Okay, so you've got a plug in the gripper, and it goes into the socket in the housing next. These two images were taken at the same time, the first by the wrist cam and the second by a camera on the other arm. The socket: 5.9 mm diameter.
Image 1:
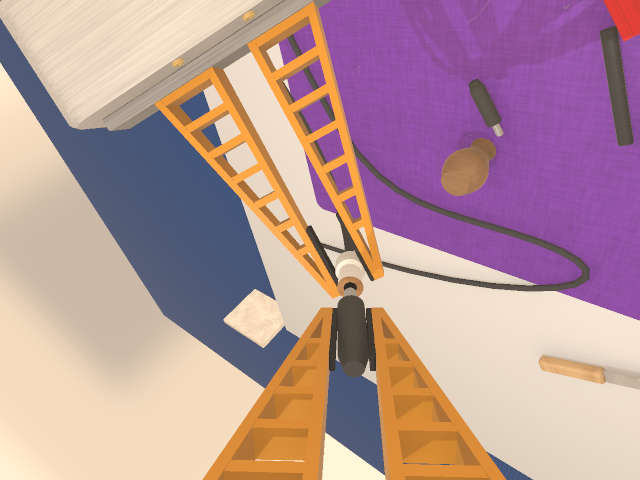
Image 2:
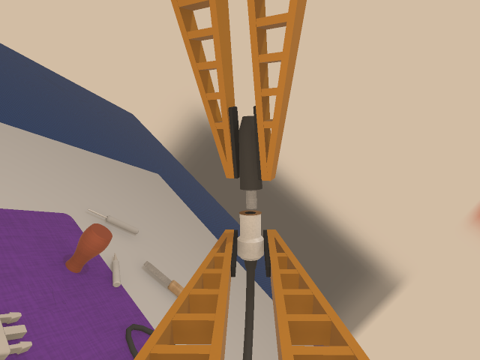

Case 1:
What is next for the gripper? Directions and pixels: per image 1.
Shift the plug 1.2 mm towards the camera. Then slide it straight in.
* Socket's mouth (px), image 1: (350, 287)
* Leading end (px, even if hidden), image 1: (350, 291)
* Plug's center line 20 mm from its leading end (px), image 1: (351, 319)
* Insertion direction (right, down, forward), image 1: [0.06, -0.44, 0.90]
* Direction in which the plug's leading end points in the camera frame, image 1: [0.03, -0.46, 0.89]
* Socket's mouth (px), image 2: (250, 212)
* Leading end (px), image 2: (251, 209)
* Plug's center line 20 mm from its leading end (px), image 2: (250, 171)
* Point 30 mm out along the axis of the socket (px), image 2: (249, 154)
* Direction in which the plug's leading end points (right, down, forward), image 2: [0.02, 0.99, 0.10]
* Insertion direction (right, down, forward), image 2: [0.01, 0.99, 0.14]
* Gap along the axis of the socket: 1.4 mm
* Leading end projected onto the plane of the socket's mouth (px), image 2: (251, 212)
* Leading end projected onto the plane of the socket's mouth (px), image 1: (350, 290)
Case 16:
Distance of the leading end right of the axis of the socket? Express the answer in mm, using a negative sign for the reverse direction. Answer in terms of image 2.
0.6
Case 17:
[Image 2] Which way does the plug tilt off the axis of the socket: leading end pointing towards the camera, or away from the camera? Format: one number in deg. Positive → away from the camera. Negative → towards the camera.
-2
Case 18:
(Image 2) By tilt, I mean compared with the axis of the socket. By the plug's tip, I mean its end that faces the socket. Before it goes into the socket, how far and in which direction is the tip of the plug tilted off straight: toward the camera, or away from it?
2° toward the camera
